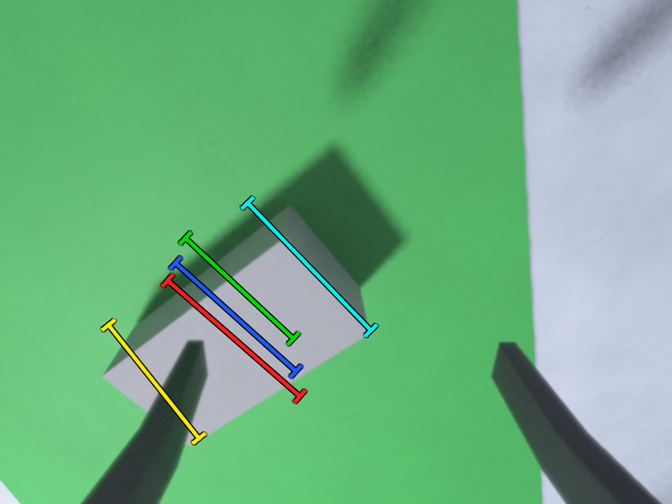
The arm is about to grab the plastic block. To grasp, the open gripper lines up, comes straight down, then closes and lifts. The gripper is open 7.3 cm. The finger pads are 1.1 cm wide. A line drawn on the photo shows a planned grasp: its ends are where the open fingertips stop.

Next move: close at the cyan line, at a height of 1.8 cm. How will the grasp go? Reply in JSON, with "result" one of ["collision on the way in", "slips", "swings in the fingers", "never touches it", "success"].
{"result": "success"}
